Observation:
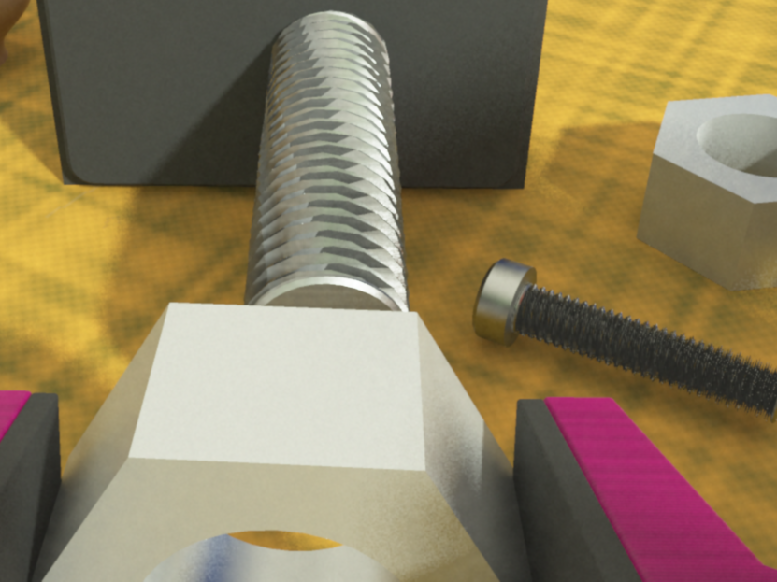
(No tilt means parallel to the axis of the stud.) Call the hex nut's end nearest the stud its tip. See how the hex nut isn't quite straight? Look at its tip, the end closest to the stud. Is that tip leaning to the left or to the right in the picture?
Right

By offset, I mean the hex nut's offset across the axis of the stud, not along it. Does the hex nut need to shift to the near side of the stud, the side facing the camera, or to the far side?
far

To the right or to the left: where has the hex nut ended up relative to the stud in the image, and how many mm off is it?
To the left, 3 mm

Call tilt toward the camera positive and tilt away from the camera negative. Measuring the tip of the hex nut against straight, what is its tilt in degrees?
-3°
